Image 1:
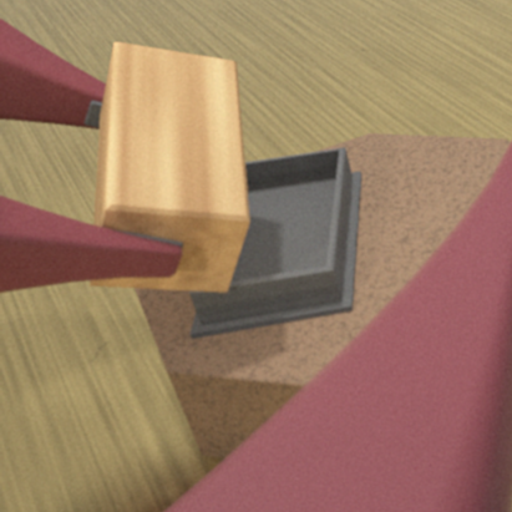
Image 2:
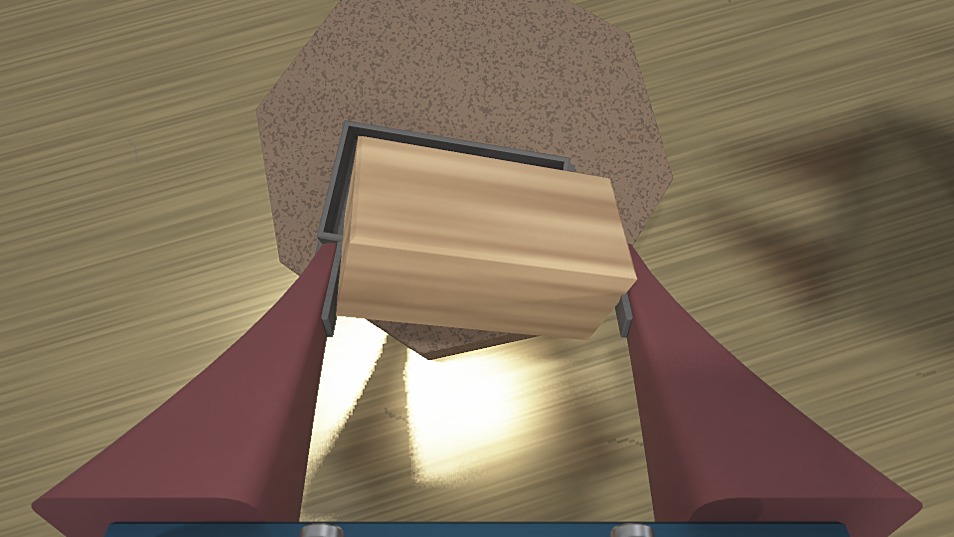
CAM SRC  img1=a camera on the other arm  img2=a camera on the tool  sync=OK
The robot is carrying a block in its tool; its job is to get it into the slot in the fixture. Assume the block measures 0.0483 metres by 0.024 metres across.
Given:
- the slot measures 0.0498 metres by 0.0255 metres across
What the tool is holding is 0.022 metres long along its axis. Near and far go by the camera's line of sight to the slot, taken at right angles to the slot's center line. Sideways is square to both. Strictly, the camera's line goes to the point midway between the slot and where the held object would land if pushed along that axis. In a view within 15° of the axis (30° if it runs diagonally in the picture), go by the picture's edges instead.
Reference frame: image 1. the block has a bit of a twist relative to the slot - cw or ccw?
ccw

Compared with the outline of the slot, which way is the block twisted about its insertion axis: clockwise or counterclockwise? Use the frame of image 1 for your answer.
It's twisted counterclockwise.

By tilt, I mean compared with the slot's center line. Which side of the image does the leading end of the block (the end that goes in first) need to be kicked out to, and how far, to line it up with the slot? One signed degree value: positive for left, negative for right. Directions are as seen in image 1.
-23°

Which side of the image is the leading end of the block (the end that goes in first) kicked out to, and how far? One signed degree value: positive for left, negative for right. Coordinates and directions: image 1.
23°

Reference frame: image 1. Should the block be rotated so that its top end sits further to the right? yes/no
no

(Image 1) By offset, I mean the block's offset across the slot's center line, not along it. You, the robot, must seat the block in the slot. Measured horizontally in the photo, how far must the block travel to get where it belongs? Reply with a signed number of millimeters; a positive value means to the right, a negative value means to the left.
+21.3 mm

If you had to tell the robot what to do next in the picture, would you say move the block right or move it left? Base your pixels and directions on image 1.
I'd say move it right.

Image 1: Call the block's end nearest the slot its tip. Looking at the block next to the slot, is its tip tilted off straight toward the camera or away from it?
Its tip is tilted off away from the camera.

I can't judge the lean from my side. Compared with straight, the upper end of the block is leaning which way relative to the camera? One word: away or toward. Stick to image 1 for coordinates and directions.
toward

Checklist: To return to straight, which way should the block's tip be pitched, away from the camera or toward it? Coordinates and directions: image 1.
The tip should be pitched 20° toward the camera.

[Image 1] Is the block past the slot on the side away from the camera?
No
